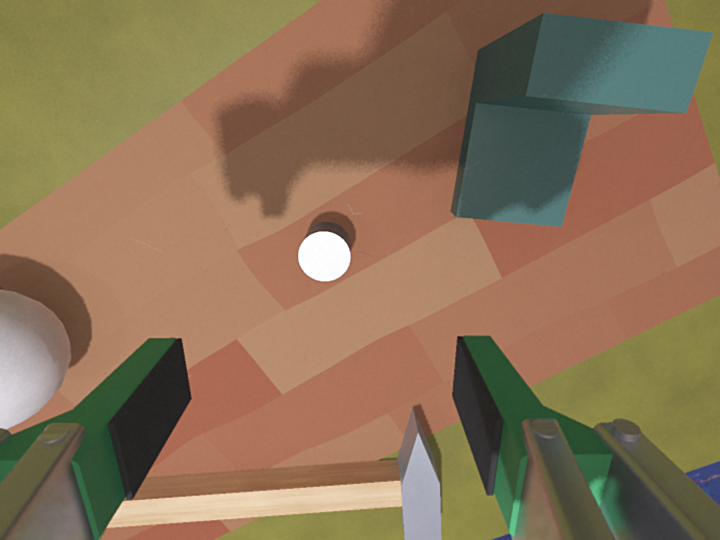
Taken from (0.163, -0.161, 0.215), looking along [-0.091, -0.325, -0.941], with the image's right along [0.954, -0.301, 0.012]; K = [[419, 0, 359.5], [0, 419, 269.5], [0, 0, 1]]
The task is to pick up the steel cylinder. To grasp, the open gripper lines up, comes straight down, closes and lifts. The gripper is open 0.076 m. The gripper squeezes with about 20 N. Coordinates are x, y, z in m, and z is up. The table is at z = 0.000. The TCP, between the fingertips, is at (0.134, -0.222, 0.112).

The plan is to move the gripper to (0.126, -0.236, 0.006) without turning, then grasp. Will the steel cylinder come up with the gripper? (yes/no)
no

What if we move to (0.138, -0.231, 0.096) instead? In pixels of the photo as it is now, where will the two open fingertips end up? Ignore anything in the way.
(230, 360) and (462, 359)

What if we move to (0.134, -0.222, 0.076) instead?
(224, 313) and (432, 312)

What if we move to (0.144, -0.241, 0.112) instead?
(247, 411) and (502, 409)

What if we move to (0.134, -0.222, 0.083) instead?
(219, 321) and (435, 320)
